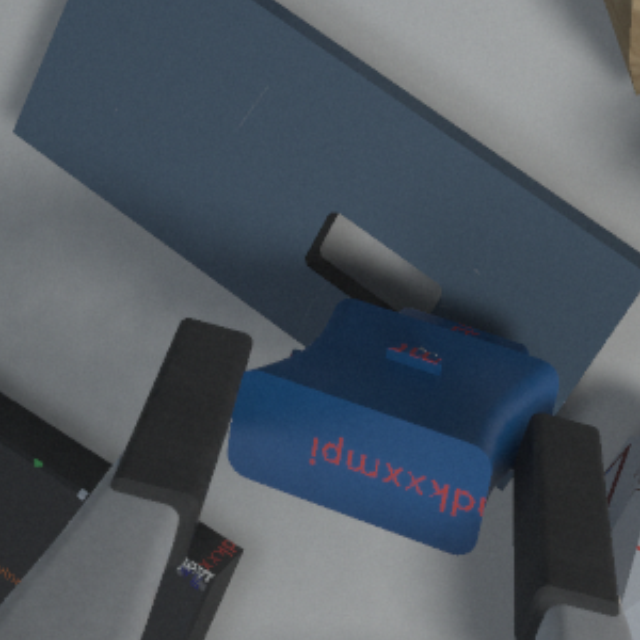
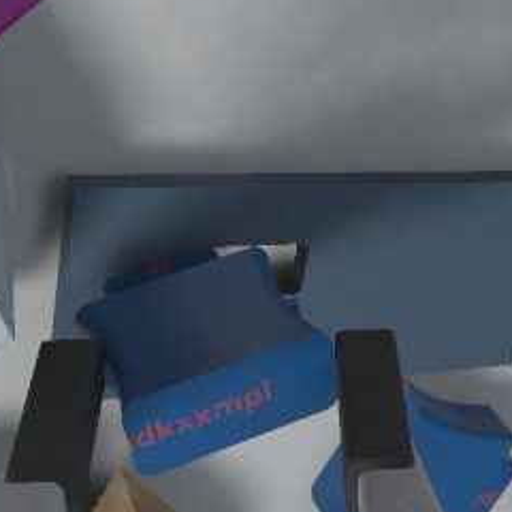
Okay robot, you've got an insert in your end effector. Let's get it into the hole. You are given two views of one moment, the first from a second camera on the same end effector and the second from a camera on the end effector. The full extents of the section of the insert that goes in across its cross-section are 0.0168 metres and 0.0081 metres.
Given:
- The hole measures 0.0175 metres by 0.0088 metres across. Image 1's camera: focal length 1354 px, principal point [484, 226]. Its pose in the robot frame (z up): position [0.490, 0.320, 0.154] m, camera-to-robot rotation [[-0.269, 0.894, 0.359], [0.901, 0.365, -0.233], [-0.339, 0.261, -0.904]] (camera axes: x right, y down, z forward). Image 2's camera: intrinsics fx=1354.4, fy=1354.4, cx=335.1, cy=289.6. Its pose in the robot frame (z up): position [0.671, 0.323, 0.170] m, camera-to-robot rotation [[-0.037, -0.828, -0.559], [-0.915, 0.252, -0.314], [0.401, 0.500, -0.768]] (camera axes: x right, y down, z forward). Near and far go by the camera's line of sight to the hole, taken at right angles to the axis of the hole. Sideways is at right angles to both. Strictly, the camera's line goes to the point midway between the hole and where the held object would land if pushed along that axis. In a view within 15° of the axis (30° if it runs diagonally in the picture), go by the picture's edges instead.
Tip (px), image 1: [461, 354]
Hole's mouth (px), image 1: [372, 275]
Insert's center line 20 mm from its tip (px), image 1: [396, 419]
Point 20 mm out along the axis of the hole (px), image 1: [298, 328]
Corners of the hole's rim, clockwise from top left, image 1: [331, 207], [445, 288], [412, 342], [301, 262]
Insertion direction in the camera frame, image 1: [0.34, -0.26, 0.90]
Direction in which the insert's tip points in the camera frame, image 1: [0.33, -0.27, 0.90]
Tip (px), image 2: [162, 284]
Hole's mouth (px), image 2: [252, 271]
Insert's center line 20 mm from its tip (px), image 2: [207, 359]
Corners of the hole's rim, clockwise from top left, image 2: [201, 247], [310, 244], [300, 294], [193, 299]
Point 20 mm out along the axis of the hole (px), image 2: [303, 342]
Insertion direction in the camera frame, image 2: [-0.40, -0.50, 0.77]
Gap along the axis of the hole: 3 mm
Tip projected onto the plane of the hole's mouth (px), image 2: [156, 274]
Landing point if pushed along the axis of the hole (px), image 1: [469, 346]
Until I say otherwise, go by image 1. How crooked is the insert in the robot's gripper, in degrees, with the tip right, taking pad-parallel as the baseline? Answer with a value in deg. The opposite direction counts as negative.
21
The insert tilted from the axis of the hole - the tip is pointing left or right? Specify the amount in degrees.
0 deg
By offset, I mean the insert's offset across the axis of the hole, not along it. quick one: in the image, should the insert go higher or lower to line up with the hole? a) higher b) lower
a
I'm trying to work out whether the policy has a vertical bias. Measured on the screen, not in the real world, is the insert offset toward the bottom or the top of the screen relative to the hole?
Bottom
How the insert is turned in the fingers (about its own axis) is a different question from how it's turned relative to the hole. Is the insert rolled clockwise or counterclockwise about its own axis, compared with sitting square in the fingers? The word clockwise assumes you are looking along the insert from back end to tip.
Counterclockwise
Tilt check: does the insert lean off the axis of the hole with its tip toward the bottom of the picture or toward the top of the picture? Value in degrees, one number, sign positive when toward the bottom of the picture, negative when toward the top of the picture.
0
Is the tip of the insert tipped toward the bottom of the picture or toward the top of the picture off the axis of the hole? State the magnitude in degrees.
0 deg
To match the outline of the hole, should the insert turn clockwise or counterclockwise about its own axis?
Clockwise
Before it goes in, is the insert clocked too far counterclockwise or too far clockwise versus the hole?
counterclockwise
